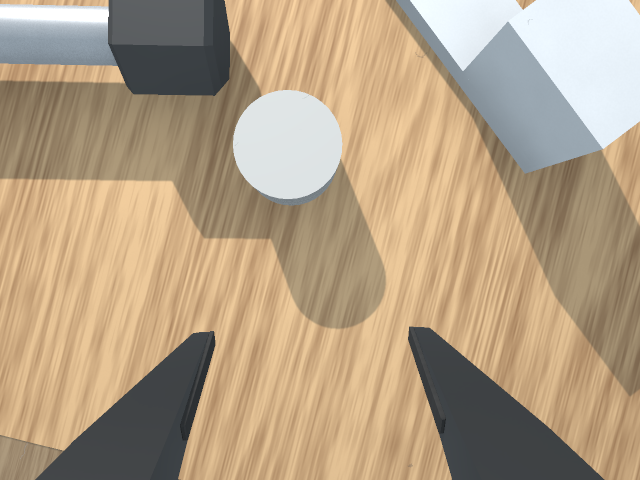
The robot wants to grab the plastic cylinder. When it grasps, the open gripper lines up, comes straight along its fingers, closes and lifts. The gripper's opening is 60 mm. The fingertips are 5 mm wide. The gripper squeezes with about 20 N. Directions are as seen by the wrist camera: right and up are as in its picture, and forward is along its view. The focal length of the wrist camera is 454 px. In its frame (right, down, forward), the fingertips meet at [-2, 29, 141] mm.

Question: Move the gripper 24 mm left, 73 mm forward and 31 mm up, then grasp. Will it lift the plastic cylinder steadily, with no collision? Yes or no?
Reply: No

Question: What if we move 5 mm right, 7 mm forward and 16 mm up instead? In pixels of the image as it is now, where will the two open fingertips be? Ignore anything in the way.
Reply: [236, 282] and [420, 279]

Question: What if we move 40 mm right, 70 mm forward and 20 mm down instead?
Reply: [335, 348] and [463, 345]

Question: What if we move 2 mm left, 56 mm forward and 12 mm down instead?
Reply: [240, 336] and [378, 333]

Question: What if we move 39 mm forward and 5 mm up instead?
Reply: [238, 302] and [389, 299]

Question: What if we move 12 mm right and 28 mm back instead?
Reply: [235, 361] and [476, 355]

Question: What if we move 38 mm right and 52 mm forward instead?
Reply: [332, 310] and [472, 307]

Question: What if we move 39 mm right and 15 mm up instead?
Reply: [340, 290] and [532, 286]
